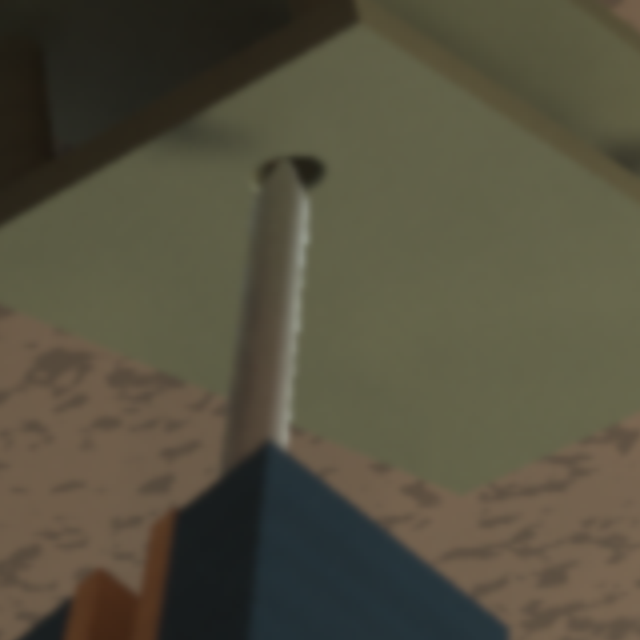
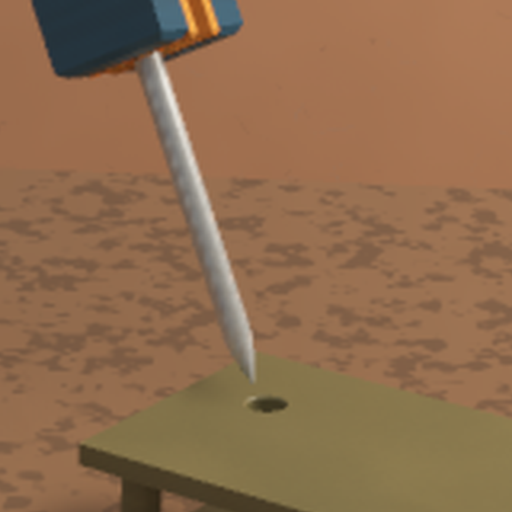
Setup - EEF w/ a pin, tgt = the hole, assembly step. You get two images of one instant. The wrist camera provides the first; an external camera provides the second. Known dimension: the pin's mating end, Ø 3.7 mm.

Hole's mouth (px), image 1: (287, 176)
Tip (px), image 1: (285, 160)
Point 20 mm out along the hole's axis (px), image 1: (335, 434)
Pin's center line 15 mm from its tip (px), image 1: (271, 289)
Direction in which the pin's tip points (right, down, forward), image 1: [0.00, -0.45, 0.89]
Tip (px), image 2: (252, 383)
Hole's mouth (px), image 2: (265, 403)
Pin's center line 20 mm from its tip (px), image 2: (205, 235)
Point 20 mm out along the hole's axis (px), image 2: (269, 255)
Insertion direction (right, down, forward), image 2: [-0.02, 0.96, 0.28]
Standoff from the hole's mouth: 1.2 mm
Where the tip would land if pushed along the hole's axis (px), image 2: (252, 392)
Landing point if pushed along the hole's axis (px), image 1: (282, 145)

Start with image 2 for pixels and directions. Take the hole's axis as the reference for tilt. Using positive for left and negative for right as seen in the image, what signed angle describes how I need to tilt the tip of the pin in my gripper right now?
19.4°

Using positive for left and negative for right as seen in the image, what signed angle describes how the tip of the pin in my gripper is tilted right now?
-19.4°

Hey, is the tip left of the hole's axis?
Yes

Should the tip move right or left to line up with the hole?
Right

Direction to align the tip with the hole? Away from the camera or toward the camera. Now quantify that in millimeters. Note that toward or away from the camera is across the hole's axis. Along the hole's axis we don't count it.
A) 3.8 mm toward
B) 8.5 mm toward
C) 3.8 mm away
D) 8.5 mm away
A

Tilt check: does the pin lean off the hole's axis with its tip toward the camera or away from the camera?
Toward

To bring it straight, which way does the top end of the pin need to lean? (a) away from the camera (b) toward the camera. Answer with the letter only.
b

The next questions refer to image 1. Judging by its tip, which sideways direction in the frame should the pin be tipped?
Left

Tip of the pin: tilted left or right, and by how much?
Right by 9.0°

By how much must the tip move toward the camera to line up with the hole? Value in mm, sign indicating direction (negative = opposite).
-4.2

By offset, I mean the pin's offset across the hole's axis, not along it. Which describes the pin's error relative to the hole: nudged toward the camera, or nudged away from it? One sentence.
It's nudged toward the camera.
